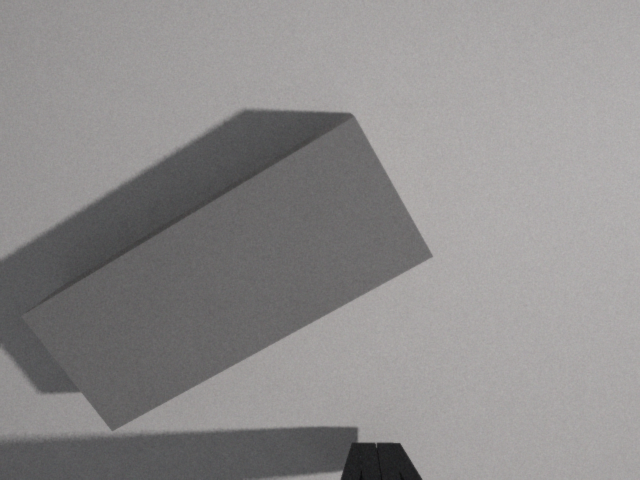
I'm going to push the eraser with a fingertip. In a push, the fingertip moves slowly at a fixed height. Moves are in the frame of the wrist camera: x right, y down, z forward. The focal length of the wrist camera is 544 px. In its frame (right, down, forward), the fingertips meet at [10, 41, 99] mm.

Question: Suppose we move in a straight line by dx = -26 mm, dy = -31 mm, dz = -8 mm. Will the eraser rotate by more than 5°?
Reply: Yes

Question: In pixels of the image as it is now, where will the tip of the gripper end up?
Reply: [222, 299]
